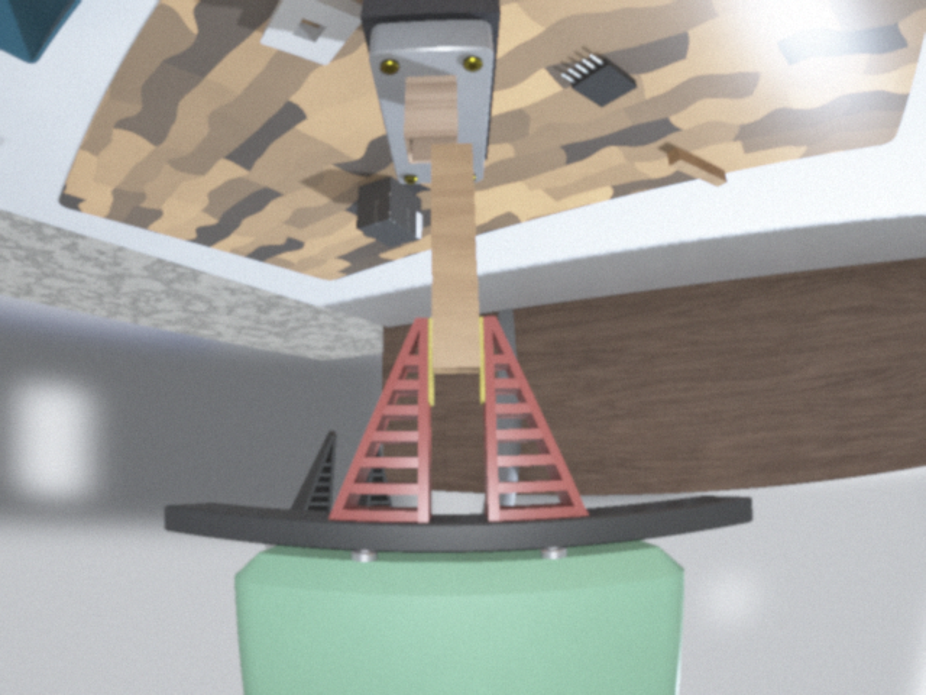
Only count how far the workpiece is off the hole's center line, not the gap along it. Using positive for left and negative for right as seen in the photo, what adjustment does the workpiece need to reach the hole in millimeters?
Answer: +5.3 mm
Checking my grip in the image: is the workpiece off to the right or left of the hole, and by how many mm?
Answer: Right, 5.3 mm
